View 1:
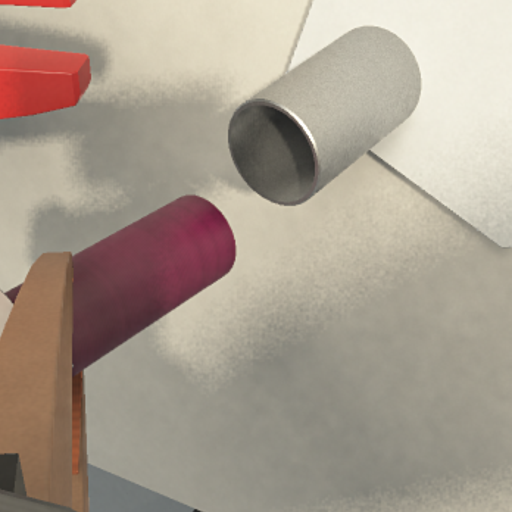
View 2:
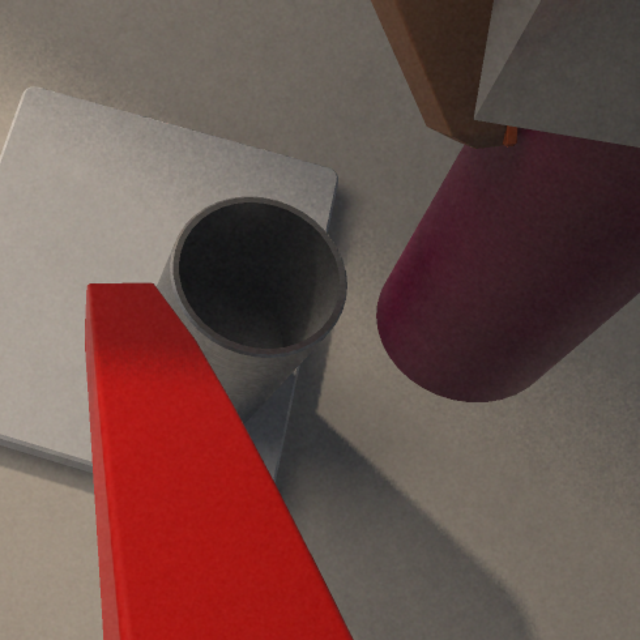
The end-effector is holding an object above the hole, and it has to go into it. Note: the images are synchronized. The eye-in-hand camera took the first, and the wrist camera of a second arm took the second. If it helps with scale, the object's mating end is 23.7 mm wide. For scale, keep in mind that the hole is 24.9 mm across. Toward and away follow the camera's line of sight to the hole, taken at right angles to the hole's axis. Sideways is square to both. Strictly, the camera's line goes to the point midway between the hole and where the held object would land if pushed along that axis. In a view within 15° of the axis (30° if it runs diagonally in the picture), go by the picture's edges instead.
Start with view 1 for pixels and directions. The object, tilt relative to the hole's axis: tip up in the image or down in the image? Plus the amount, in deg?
5 deg down
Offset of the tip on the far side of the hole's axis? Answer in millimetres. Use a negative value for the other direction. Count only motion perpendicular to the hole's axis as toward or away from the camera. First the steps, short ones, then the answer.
View 1: tip at (200, 237), hole at (271, 155)
View 2: tip at (465, 321), hole at (259, 273)
Let g be the gap along the axis, d the offset away from view 1's camera, and s the offset downward in view 1
s ≈ 5.7 mm
In view 1 it looks 26.6 mm out along the axis: 0.74 g + 0.67 d - 0.01 s = 26.6
In view 2 it looks 27.2 mm across the axis (right is positive): 0.99 d + 0.1 s = 27.2
Solving: g = 11.7 mm, d = 26.9 mm
So: 26.9
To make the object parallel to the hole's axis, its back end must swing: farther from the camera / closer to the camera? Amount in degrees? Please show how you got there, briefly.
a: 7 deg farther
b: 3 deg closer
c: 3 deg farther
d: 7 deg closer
If it were straight, the object would be seen about 56° from end-on
It's seen about 49° from end-on
Its back end leans 56 - 49 = 7° closer to the camera, so its tip points farther from the camera
So: a
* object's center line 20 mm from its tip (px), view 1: (148, 269)
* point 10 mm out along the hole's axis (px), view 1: (244, 175)
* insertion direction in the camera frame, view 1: [0.70, -0.58, 0.42]
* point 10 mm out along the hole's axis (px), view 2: (279, 242)
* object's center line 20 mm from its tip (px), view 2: (523, 252)
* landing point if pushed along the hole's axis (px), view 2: (427, 352)
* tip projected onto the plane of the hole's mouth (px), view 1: (229, 215)
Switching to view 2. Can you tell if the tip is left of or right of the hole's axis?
right
